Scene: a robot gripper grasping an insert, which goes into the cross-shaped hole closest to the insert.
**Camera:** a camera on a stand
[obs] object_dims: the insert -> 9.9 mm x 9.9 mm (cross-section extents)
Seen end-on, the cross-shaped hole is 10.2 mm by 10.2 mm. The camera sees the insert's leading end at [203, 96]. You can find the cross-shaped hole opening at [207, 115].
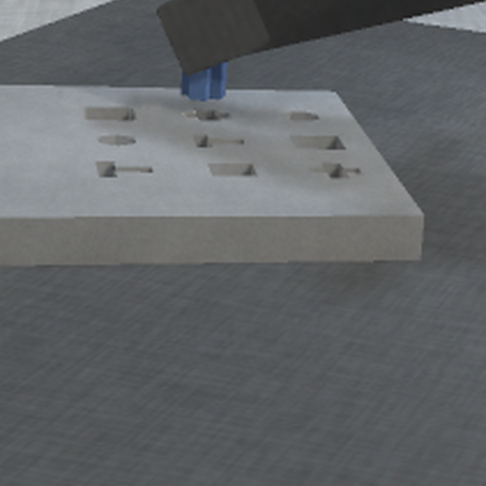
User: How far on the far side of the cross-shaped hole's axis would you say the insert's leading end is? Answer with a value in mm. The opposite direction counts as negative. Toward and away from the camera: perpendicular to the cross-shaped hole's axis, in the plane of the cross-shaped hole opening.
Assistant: 1
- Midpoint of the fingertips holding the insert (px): [190, 29]
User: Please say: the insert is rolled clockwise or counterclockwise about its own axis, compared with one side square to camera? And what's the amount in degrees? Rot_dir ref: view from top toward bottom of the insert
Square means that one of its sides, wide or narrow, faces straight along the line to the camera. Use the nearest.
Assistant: Clockwise, 16.2°
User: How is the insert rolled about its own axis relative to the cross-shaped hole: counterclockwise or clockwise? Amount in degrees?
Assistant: Clockwise, 23.8°
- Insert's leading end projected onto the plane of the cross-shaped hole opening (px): [202, 113]
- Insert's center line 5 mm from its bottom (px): [204, 76]
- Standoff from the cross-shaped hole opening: 4 mm
